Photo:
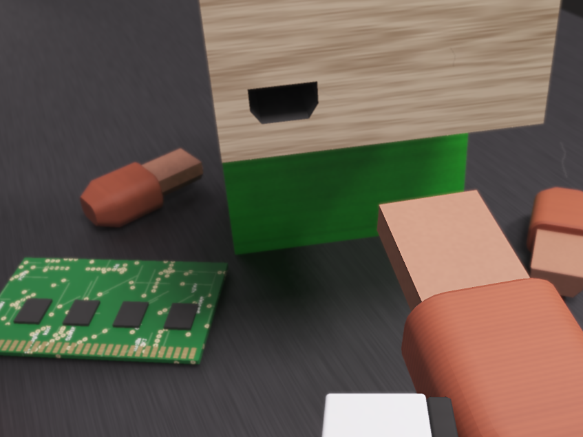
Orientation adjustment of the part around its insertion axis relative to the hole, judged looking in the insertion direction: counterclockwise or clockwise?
counterclockwise
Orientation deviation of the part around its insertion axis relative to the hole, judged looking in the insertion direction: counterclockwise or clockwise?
clockwise
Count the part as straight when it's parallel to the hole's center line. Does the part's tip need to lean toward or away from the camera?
It needs to lean away from the camera.
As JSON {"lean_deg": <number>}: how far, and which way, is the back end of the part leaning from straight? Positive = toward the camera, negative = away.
{"lean_deg": -9}
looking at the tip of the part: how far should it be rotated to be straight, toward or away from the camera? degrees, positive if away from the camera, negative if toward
+9°
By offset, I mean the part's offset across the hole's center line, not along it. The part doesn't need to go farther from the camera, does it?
Yes, it does.
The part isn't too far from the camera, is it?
No, it isn't.
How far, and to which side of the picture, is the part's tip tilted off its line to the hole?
2° to the left
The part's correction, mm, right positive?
-14.7 mm
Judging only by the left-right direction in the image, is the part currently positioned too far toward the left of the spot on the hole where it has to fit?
No
